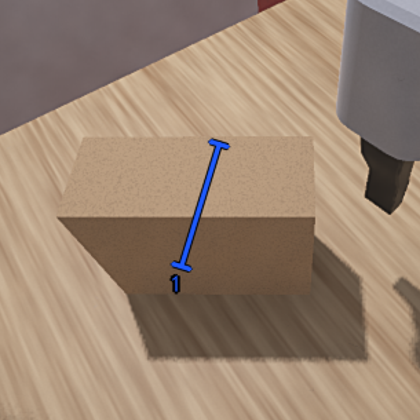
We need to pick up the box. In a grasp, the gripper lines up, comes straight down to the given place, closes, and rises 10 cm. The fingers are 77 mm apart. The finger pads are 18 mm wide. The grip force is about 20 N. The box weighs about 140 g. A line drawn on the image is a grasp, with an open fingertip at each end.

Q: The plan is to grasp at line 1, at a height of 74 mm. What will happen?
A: It's held firmly, and lifts cleanly.
